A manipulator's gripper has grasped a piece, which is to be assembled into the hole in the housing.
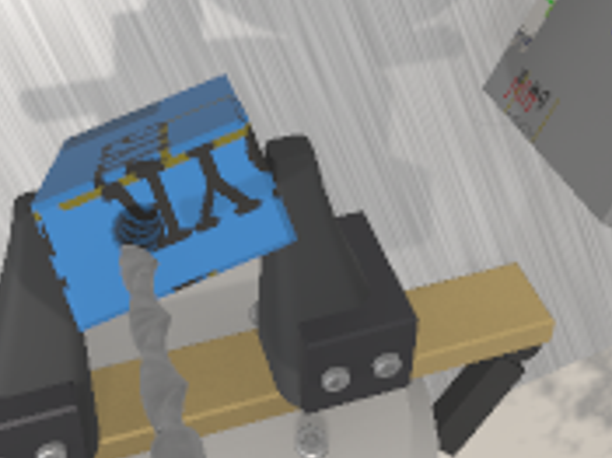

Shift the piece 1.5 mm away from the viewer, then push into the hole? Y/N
No. That move goes the wrong way. Swing the piece's rear end 8 degrees to the left and 11 degrees toward the viewer, pivoting on its leading end. Shift the piece 1.5 mm toward the viewer. Then push it straight in.
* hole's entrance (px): (139, 231)
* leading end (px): (137, 255)
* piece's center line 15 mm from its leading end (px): (154, 339)
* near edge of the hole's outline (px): (141, 205)
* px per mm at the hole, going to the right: 9.4
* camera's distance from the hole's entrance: 11.1 cm
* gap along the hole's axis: 3.5 mm
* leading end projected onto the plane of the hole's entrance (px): (138, 245)
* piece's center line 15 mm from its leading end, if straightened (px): (133, 307)
